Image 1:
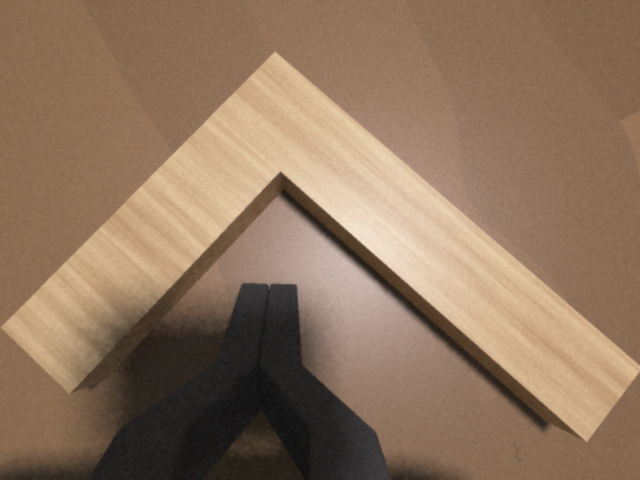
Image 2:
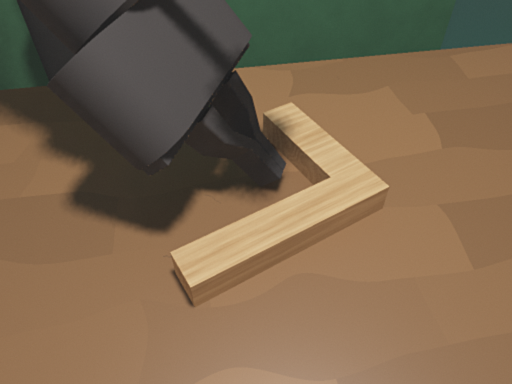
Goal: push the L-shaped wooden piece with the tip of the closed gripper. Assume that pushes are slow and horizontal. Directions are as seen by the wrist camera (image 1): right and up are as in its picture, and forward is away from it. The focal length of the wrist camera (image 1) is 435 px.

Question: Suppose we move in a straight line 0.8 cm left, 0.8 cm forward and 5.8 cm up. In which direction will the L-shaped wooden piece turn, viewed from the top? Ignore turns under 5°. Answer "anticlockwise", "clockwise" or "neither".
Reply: clockwise
